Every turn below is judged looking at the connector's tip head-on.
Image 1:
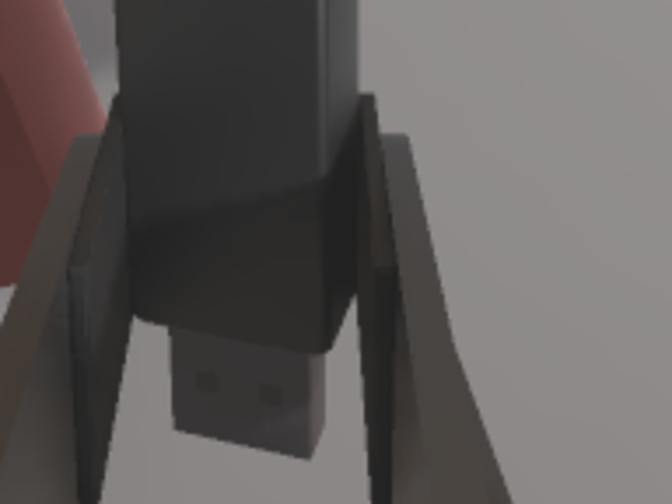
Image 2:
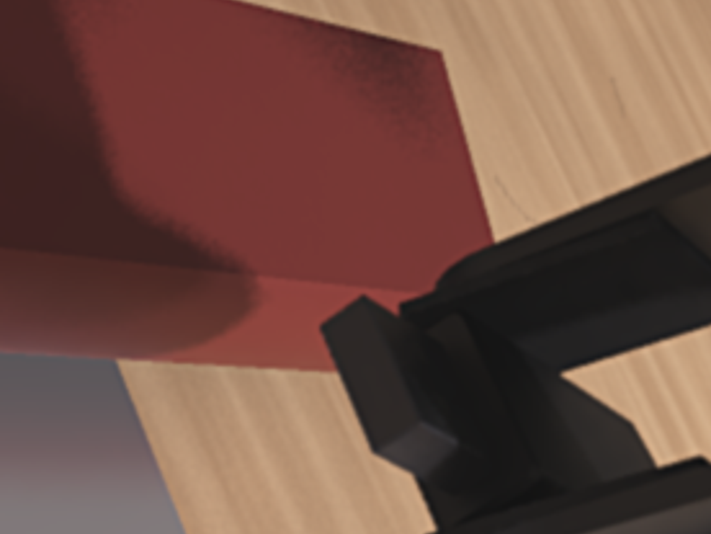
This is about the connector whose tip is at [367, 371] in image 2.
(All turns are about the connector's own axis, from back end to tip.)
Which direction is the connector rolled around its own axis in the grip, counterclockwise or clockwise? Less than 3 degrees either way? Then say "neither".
counterclockwise
